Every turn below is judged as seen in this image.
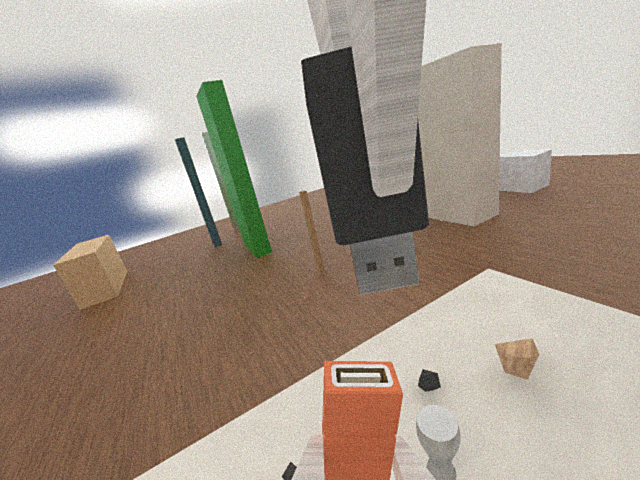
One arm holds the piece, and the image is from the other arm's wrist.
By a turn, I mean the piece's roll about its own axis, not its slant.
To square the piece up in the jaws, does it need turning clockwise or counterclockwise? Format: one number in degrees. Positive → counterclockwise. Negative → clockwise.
+8.3
